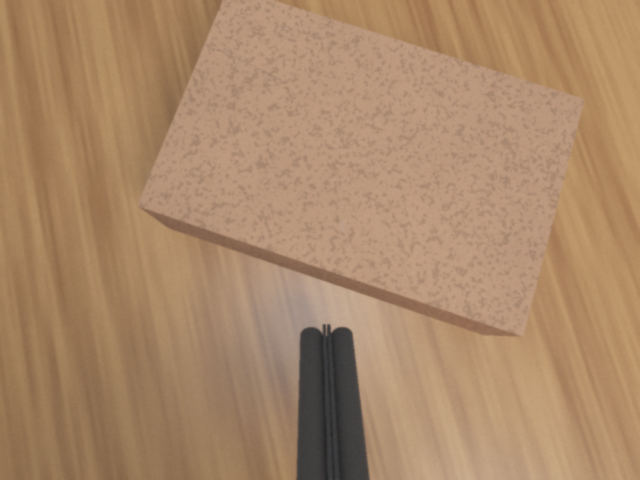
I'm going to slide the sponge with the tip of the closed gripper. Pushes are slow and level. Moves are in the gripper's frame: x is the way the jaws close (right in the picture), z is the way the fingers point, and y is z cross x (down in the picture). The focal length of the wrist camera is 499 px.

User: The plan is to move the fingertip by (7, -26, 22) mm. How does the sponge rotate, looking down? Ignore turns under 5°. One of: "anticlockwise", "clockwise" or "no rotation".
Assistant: no rotation

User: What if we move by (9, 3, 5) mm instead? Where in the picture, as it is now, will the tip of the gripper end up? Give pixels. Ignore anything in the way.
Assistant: (358, 354)

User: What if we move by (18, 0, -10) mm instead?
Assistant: (403, 387)

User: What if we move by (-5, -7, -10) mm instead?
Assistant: (305, 365)
